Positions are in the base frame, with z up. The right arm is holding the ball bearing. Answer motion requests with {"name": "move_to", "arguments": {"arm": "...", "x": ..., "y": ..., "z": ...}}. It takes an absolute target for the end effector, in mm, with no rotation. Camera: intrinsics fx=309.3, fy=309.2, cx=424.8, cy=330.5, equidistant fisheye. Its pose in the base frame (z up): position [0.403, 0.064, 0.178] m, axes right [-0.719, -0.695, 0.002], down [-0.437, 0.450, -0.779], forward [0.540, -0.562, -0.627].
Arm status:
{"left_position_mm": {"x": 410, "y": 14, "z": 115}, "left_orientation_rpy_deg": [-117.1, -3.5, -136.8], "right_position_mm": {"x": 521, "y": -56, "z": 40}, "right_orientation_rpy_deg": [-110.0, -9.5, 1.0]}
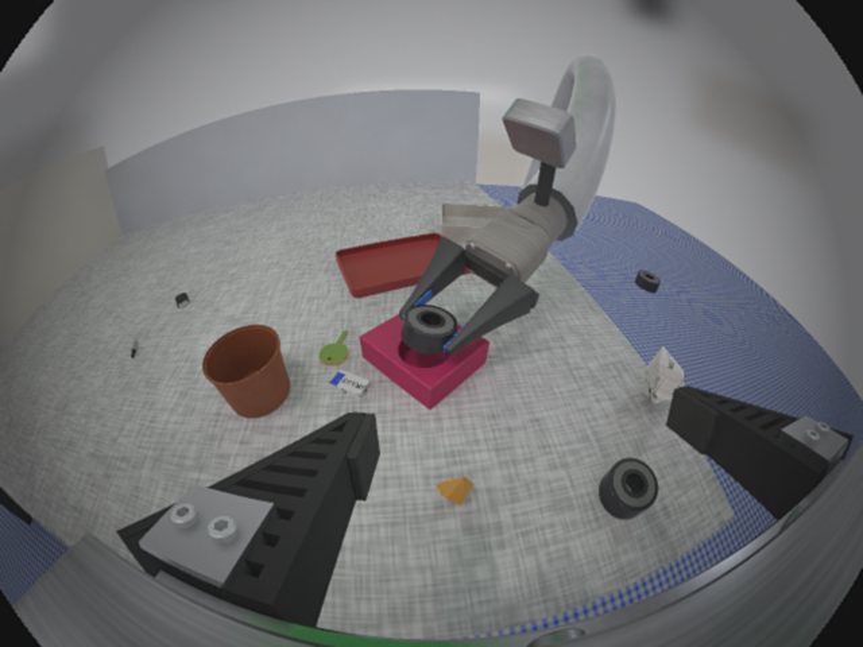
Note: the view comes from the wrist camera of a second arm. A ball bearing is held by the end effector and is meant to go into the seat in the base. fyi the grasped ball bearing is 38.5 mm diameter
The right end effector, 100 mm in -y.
{"name": "move_to", "arguments": {"arm": "right", "x": 521, "y": -156, "z": 40}}
